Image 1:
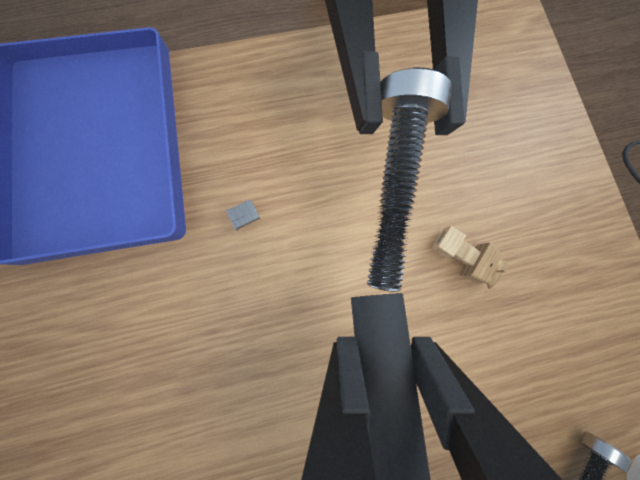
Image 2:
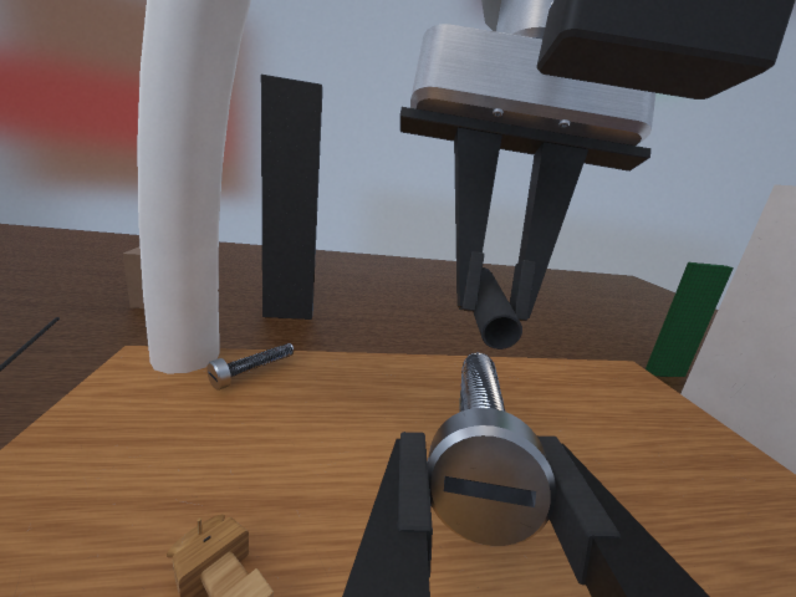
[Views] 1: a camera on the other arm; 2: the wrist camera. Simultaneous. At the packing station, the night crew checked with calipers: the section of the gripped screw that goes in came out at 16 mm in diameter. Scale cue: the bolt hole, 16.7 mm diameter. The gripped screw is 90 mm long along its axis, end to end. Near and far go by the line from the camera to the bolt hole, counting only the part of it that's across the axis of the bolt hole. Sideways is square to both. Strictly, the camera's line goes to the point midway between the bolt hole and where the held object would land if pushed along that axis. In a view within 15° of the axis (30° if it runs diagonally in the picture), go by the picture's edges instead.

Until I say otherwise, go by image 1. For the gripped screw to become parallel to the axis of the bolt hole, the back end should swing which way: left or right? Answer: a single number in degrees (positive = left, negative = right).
16

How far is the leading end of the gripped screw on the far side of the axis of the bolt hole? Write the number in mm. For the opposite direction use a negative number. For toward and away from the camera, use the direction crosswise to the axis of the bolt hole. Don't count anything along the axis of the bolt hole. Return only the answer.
20.4

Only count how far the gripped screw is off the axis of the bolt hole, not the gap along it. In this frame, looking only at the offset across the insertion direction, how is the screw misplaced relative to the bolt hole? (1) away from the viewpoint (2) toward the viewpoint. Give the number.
1

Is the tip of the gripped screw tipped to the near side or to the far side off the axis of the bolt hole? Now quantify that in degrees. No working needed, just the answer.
15° to the far side
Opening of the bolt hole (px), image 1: (376, 295)
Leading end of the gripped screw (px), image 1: (383, 287)
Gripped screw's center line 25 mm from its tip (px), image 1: (392, 231)
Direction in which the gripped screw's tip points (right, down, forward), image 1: [-0.14, 0.99, 0.04]
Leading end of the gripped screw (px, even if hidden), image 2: (478, 368)
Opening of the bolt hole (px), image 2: (501, 332)
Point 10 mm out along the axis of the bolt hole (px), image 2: (507, 344)
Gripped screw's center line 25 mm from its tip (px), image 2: (480, 387)
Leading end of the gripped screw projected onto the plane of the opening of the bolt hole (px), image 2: (477, 363)
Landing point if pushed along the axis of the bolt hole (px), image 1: (384, 295)
